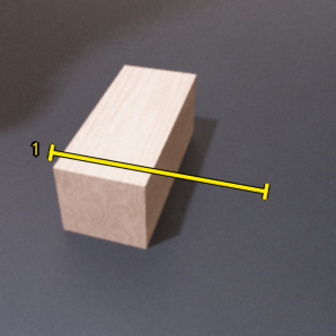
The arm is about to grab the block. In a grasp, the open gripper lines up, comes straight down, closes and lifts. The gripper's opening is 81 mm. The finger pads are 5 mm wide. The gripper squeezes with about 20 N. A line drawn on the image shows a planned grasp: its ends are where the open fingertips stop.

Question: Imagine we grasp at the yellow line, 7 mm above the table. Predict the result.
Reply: It's held firmly, and lifts cleanly.
